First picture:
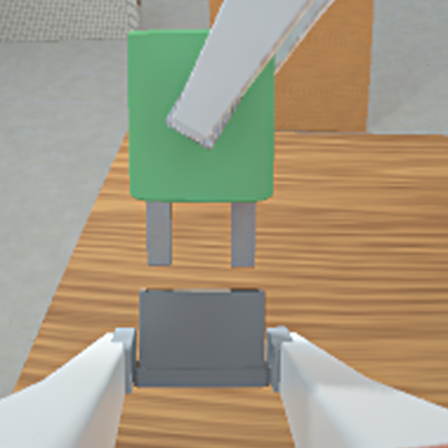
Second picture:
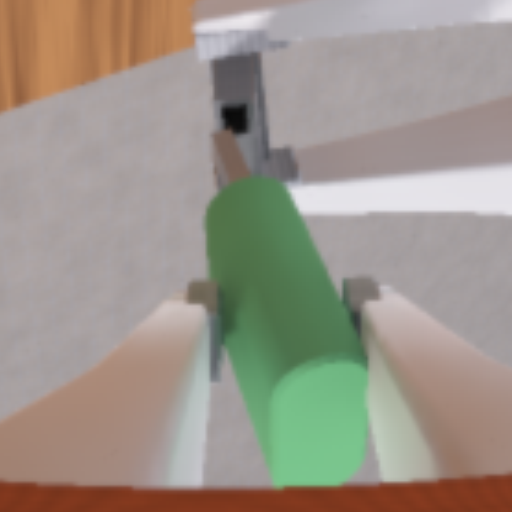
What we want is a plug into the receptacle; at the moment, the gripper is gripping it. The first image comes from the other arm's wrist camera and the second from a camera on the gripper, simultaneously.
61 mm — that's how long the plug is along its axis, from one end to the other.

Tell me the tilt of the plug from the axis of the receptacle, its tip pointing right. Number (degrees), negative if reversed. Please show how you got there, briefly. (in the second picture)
Tip at [223, 185]
50 mm back along its center line: [300, 380]
If it were straight, that would be at [220, 393]
The difference has a component of 80.3 px right
At about 6.24 px/mm, that's 80.3 / 6.24 = 12.9 mm
Its rear end leans asin(12.9 / 50) = 15° that way, so its tip points left
So: -15
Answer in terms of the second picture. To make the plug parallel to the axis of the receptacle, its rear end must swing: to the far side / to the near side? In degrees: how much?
1° to the far side
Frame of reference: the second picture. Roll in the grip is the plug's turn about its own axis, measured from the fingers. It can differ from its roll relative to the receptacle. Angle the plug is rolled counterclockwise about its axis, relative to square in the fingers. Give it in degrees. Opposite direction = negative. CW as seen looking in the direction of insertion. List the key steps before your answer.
Across its tip, its midline runs from [213, 187] to [232, 183]
Square in the fingers, that would run from [213, 187] to [232, 183]
So it's rolled about 0°
So: 0
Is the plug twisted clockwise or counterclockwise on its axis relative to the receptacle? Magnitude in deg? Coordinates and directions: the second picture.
4° clockwise
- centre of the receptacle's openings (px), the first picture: [202, 290]
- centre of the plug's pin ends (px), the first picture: [201, 265]
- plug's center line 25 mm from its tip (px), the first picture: [201, 172]
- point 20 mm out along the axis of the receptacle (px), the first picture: [202, 213]
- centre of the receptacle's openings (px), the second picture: [240, 163]
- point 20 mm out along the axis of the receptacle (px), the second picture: [240, 233]
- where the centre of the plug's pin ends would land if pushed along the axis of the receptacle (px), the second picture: [223, 164]
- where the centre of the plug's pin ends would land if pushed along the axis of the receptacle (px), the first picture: [201, 289]
